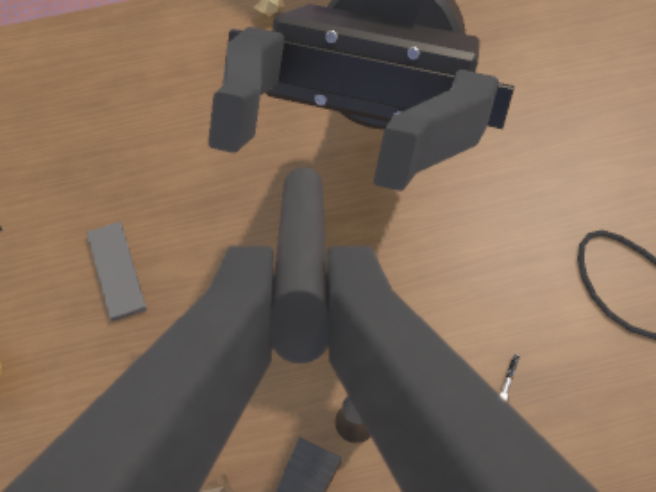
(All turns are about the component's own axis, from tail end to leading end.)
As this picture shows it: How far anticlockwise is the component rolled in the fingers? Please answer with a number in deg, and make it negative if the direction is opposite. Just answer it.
2
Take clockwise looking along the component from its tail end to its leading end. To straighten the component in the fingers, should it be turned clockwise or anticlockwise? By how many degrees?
Clockwise, 2°
